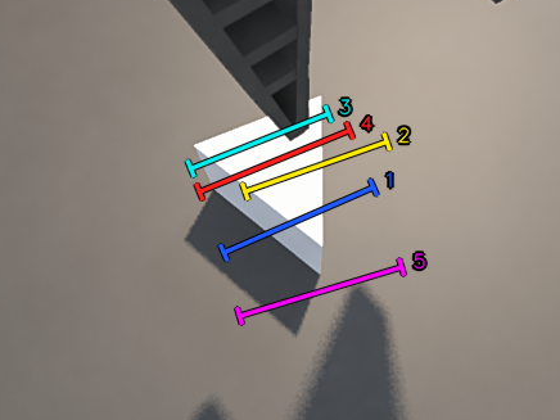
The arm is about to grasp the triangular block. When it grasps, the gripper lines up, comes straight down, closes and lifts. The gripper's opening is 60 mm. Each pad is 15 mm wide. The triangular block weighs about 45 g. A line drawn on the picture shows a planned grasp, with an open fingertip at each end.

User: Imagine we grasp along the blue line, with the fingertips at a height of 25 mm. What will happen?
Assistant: It's held firmly, and lifts cleanly.
